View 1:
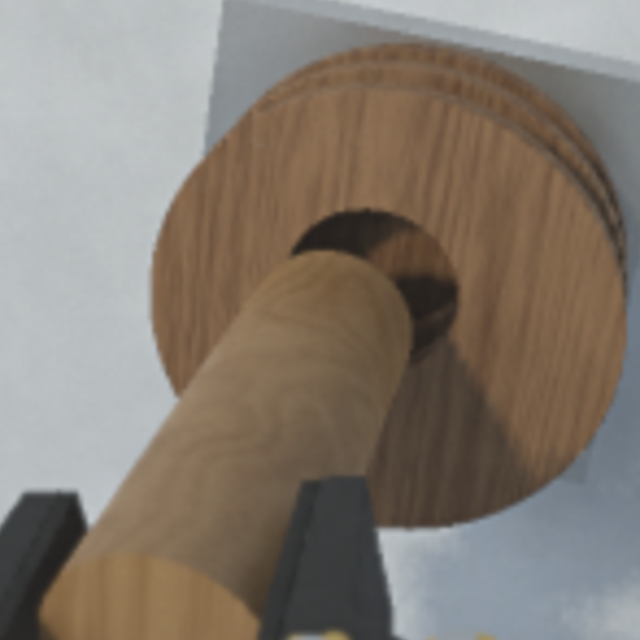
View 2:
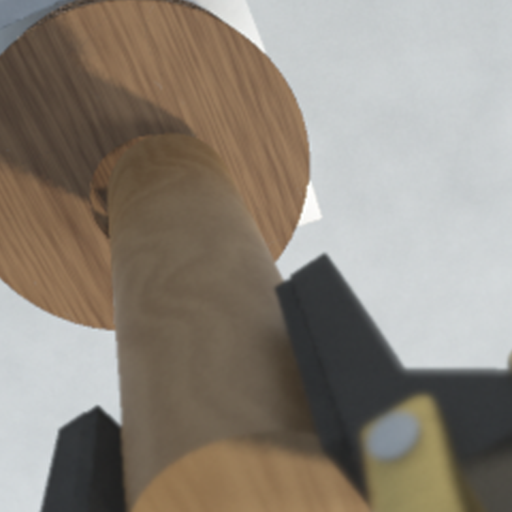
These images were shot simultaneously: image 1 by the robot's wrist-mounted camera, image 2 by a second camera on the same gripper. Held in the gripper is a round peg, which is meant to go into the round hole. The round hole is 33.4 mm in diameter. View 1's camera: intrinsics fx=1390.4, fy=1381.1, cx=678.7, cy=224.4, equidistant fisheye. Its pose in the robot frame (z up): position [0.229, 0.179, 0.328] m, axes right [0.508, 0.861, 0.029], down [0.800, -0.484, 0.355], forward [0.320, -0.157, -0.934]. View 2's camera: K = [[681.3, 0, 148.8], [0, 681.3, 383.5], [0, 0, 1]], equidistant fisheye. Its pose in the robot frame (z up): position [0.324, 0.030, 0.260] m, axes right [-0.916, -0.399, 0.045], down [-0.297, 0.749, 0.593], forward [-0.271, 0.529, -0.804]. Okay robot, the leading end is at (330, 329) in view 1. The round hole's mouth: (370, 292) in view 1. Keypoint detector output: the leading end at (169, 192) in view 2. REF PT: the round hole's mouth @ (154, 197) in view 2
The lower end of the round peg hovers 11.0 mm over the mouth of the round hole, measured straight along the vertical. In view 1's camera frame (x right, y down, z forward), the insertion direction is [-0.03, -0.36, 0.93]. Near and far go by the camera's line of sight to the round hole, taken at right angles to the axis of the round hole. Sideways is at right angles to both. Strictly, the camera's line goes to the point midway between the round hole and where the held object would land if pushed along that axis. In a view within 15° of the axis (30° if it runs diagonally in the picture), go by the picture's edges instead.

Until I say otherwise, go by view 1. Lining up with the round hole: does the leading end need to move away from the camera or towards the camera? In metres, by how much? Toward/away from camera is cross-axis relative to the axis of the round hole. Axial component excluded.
towards, 0.0047 m
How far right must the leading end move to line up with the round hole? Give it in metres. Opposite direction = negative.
0.0039
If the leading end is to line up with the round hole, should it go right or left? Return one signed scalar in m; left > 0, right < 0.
-0.0039
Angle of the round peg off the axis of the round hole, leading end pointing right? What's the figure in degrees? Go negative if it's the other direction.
1
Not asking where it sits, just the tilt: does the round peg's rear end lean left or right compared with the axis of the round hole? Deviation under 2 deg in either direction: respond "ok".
ok
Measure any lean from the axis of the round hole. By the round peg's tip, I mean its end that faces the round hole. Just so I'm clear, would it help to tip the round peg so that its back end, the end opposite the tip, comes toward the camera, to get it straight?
No
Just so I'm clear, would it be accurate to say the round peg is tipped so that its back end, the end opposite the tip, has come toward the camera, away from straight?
Yes
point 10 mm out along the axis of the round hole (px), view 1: (360, 314)
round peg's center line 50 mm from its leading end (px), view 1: (261, 459)
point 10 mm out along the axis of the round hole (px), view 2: (156, 211)
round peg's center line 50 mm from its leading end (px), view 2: (198, 299)
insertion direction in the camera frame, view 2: [-0.05, -0.59, 0.80]
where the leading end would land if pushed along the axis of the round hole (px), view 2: (166, 177)
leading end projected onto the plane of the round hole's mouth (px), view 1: (342, 304)
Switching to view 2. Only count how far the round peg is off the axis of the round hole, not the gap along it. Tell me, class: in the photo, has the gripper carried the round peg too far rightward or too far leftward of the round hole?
It has carried it too far rightward.
